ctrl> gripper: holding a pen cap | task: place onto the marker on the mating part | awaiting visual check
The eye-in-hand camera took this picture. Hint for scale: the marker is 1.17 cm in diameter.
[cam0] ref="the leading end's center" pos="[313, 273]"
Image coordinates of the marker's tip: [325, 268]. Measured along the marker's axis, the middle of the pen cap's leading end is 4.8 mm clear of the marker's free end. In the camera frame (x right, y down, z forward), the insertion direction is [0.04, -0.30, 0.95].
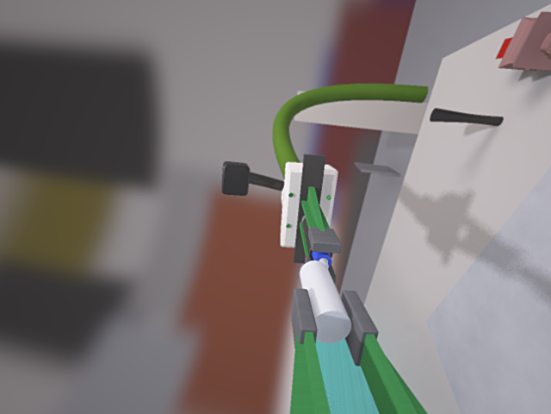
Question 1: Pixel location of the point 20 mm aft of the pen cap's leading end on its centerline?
[321, 295]

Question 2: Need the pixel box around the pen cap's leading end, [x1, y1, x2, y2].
[299, 260, 328, 285]

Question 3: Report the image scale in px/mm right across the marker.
1.7

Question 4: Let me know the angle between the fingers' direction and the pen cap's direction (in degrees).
0.0

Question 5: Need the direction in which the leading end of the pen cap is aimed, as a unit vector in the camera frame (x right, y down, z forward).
[-0.02, -0.28, 0.96]

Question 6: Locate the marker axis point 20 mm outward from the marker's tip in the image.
[332, 290]

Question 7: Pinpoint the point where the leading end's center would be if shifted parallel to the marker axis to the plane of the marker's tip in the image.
[312, 268]

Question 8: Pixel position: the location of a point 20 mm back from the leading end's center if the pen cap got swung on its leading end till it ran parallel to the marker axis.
[319, 296]

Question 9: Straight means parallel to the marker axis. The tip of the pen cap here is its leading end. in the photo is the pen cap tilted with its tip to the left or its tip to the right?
left

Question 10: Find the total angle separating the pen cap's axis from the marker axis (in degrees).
3.4
